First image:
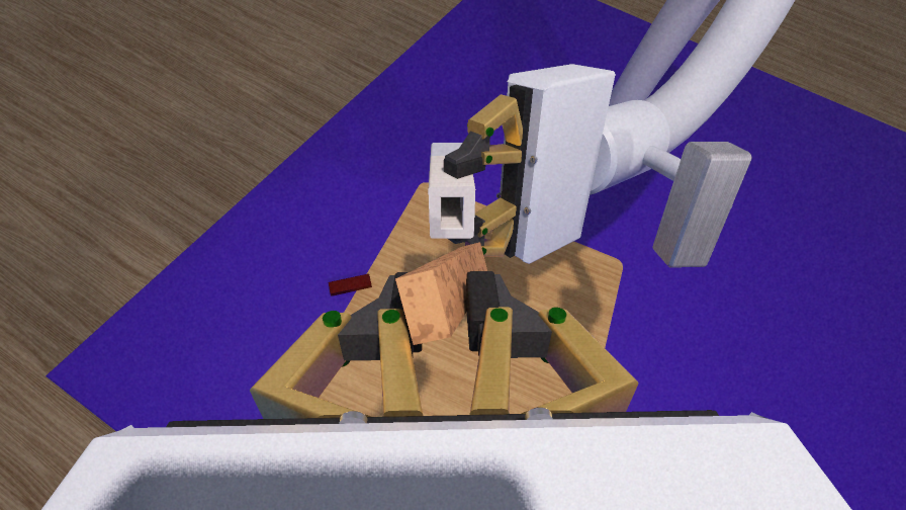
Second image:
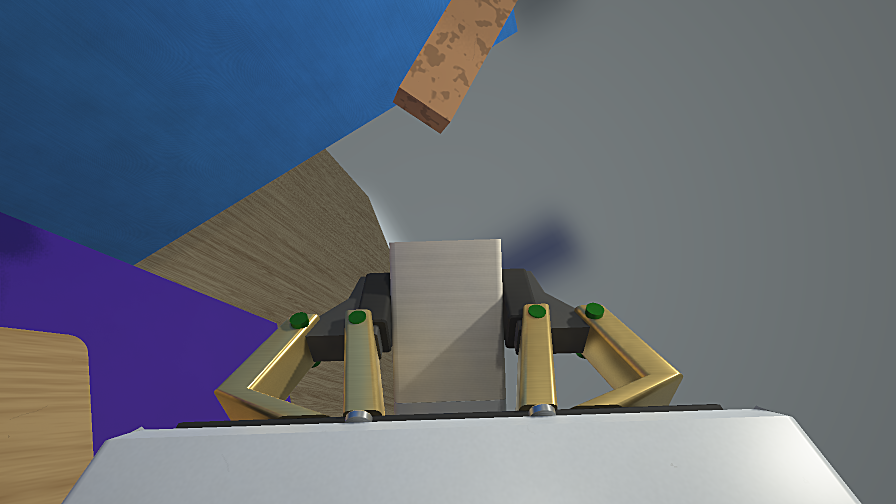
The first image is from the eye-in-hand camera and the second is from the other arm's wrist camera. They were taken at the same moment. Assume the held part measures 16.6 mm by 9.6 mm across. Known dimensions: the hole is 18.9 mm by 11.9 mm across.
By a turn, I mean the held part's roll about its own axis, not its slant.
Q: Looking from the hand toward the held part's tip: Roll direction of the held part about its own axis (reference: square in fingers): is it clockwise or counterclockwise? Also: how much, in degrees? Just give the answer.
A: counterclockwise, 14°
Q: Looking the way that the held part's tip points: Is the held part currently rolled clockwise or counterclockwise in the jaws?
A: counterclockwise
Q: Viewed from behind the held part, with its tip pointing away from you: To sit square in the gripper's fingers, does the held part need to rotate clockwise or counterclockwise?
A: clockwise
